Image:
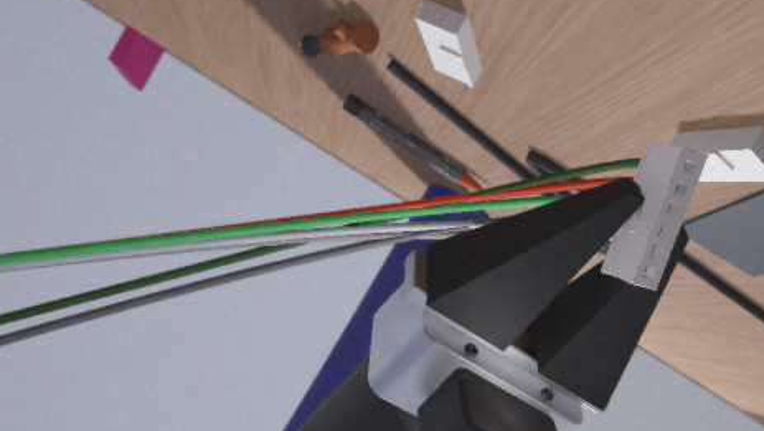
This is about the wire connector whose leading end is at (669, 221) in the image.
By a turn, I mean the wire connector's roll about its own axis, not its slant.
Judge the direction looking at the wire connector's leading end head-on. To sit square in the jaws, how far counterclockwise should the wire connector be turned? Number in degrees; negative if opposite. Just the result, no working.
-18

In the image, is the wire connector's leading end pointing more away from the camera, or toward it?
toward

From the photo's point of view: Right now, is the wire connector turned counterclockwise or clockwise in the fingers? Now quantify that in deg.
counterclockwise, 18°
